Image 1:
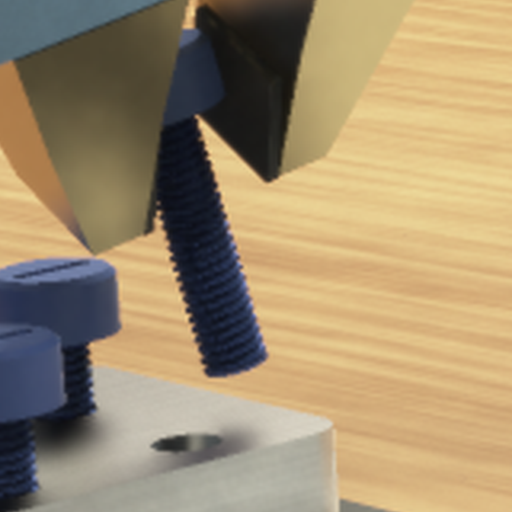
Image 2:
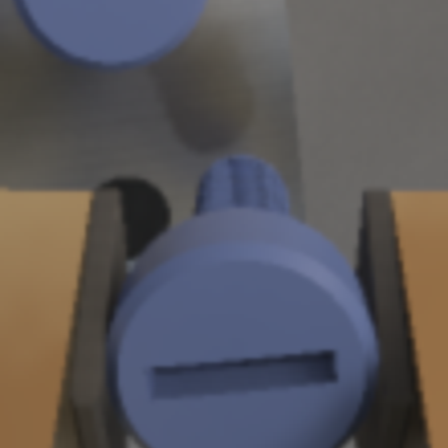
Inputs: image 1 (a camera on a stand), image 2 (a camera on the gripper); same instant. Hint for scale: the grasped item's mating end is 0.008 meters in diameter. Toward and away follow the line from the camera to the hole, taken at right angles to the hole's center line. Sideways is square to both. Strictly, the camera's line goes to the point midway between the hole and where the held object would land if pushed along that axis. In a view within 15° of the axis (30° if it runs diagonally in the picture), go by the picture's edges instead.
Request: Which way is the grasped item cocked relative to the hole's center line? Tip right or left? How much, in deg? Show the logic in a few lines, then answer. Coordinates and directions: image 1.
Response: Tip at [236, 365]
20 mm back along its center line: [189, 206]
If it were straight, that would be at [224, 198]
The difference has a component of 35.3 px left
At about 8.71 px/mm, that's 35.3 / 8.71 = 4.1 mm
Its tail end leans asin(4.1 / 20) = 12° that way, so its tip points right
Answer: 12 degrees right
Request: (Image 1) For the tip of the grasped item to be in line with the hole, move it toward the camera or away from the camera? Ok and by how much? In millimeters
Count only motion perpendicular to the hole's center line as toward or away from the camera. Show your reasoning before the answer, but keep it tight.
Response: Image 1: tip at [236, 365], hole at [186, 442]
Image 2: tip at [241, 197], hole at [126, 218]
Let g be the gap along the axis, d the offset away from image 1's camera, and s the offset to the right in image 1
s ≈ 6.4 mm
In image 1 it looks 8.4 mm out along the axis: 0.97 g + 0.24 d = 8.4
In image 2 it looks 1.5 mm out along the axis: 0.33 g - 0.66 d + 0.68 s = 1.5
Solving: g = 6.8 mm, d = 7.7 mm
Answer: 7.7 mm toward
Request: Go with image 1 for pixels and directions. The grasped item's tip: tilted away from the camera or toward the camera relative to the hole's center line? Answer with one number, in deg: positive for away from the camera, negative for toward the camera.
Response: 3
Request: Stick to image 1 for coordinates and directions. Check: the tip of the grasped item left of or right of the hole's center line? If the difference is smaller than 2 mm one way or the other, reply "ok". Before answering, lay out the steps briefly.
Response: Tip at [236, 365], hole at [186, 442]
Gap along the axis ≈ 6.8 mm
Pushed straight in, it lands at [240, 422]
Its miss has a component of 55.7 px right
Scale that way ≈ 8.71 px/mm
Offset = 55.7 / 8.71 = 6.4 mm
Answer: Right
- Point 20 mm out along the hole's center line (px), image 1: [173, 273]
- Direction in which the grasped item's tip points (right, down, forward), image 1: [0.24, 0.94, 0.23]
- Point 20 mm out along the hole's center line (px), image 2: [155, 301]
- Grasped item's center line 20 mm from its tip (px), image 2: [241, 268]
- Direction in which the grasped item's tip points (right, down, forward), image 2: [0.00, -0.03, 1.00]
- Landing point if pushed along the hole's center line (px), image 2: [226, 176]
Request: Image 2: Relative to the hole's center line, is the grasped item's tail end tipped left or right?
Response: Left
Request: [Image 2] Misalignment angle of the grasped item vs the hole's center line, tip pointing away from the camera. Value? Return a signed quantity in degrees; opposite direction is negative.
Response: 8
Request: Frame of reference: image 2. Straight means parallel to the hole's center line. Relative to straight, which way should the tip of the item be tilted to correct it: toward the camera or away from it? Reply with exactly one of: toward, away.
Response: toward
